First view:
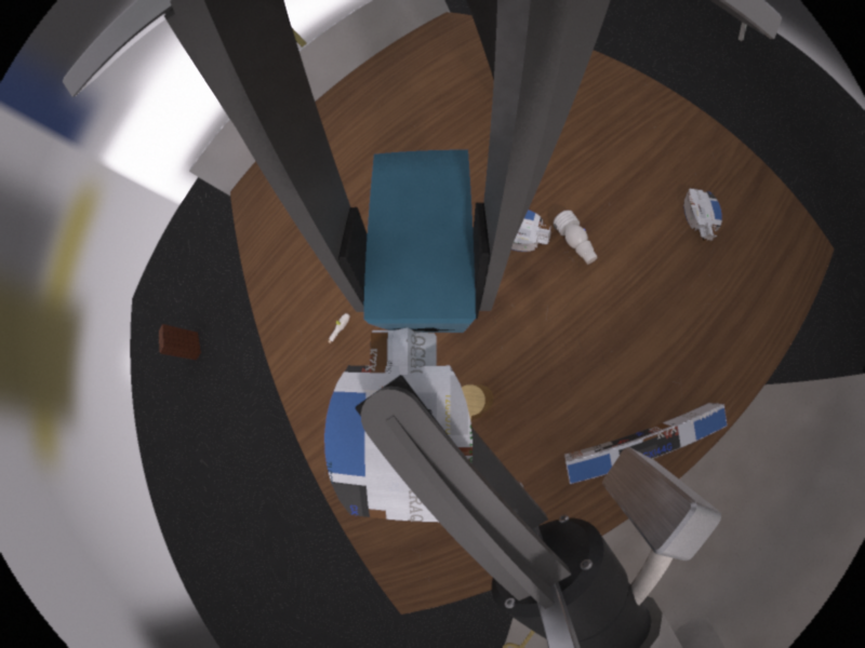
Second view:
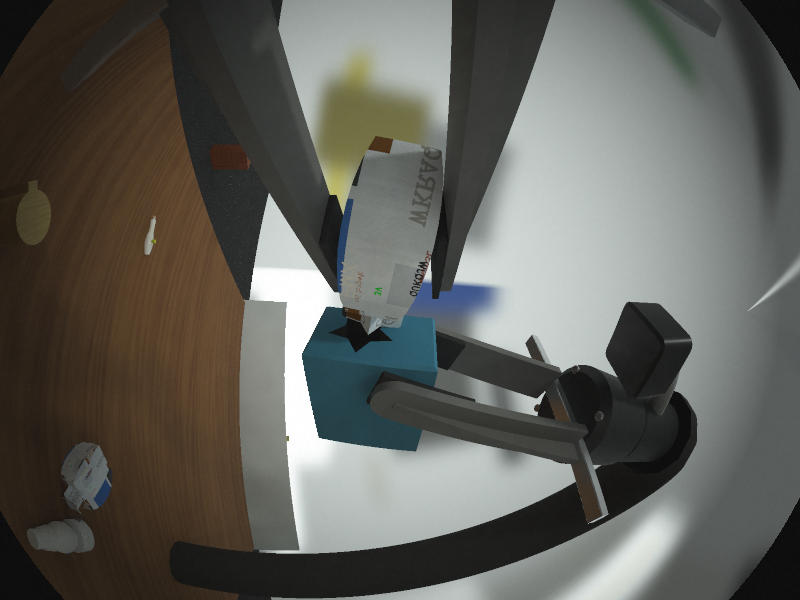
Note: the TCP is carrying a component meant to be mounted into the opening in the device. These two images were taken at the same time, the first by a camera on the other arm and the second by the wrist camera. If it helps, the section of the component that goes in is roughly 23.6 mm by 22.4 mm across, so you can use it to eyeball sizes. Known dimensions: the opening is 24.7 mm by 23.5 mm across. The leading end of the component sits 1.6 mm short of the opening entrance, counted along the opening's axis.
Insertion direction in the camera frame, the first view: [0.00, -0.99, 0.11]
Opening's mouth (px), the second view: (361, 330)
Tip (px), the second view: (372, 316)
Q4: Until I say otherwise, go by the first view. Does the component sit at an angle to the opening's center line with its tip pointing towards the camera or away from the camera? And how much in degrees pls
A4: Away, 7 degrees
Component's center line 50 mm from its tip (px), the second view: (398, 193)
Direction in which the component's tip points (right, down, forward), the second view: [-0.21, 0.84, 0.50]
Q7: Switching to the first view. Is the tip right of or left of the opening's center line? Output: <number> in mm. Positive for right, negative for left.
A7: -7.9
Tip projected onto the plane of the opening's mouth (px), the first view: (402, 329)
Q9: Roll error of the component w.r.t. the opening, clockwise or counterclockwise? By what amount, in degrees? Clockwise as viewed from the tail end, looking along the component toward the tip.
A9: Counterclockwise, 1 degree
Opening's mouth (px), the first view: (423, 329)
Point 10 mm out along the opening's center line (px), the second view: (362, 308)
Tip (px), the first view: (402, 333)
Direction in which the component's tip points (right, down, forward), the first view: [0.00, -0.97, 0.23]
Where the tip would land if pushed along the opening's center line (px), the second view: (371, 320)
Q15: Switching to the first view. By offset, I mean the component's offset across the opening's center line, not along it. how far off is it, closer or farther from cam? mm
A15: closer, 1.9 mm
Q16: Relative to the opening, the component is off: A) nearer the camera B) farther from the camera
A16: A
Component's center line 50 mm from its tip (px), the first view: (401, 469)
